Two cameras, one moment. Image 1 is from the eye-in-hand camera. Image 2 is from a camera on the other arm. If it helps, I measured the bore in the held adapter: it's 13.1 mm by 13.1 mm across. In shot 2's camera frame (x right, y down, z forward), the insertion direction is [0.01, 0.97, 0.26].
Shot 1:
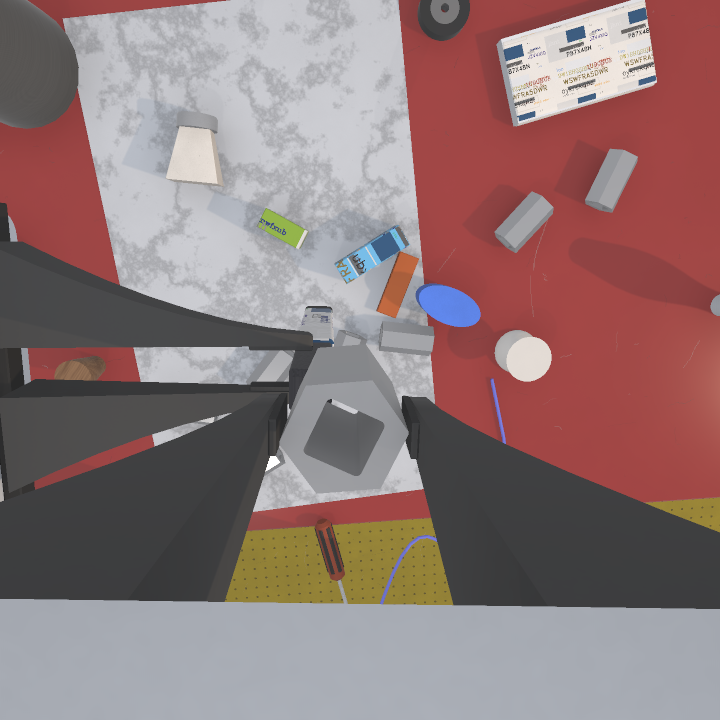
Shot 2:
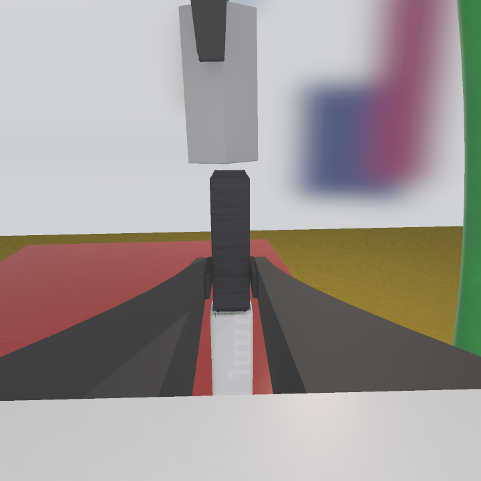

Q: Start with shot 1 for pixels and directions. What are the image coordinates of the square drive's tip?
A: (310, 391)
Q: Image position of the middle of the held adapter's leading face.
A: (345, 385)
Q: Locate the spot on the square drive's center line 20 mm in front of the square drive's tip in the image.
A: (307, 412)
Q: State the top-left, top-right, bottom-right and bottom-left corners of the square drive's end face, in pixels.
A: (292, 373), (328, 374), (327, 409), (292, 408)
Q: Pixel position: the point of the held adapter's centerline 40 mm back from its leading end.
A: (344, 429)
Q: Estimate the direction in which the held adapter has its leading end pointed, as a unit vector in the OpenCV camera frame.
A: [-0.02, -0.19, 0.98]
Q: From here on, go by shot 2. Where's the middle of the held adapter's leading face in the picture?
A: (221, 160)
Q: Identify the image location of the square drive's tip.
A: (229, 171)
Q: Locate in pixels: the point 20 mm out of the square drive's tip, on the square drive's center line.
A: (228, 106)
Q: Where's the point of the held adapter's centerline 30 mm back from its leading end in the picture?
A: (218, 67)
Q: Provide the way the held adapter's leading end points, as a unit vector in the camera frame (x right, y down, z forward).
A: [0.02, 0.96, 0.29]
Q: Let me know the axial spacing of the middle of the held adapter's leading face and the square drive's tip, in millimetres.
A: 2.9 mm
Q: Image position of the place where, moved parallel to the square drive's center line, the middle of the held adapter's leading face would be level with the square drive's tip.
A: (222, 169)
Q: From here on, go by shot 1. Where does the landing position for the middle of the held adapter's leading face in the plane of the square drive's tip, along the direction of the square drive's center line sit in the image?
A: (344, 383)
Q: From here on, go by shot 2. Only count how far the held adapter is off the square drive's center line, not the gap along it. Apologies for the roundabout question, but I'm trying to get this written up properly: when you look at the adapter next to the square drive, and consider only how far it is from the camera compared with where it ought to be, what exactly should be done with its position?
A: Move it closer to the camera
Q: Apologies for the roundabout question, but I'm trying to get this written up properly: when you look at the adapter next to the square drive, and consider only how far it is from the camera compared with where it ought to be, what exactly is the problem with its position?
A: It's too far from the camera
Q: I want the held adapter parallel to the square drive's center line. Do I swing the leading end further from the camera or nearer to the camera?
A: nearer
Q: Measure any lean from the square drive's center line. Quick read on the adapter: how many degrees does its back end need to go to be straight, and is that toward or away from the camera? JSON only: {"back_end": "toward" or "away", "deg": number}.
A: {"back_end": "away", "deg": 2.1}
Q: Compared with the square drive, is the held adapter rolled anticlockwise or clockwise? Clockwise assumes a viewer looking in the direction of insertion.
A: clockwise
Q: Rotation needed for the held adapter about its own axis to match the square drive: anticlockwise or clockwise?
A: anticlockwise
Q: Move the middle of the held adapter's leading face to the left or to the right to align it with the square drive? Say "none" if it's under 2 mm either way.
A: right
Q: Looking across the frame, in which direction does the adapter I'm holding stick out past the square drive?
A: To the left.
